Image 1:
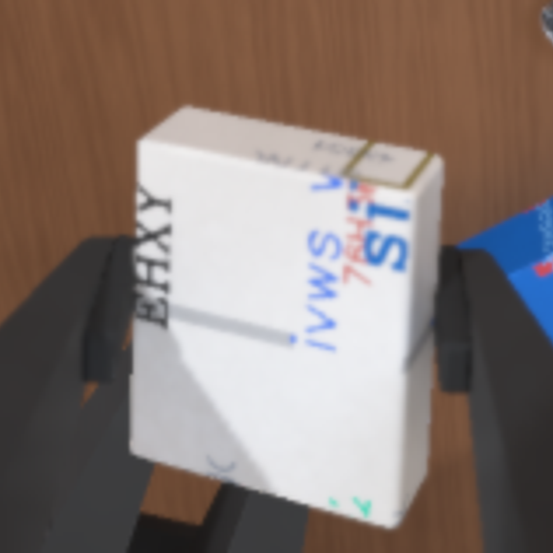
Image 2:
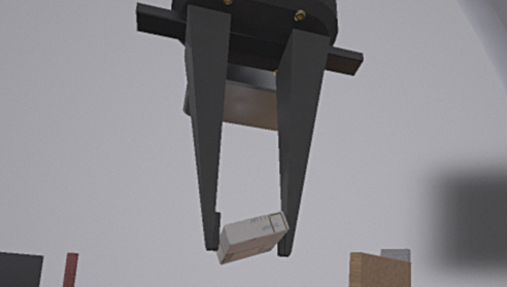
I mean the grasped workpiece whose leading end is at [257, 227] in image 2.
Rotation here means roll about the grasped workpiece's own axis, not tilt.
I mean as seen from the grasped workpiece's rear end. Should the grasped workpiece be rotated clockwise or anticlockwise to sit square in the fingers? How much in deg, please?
Anticlockwise, 21 deg

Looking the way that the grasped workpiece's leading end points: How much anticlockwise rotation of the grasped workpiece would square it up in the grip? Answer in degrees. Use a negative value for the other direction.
21
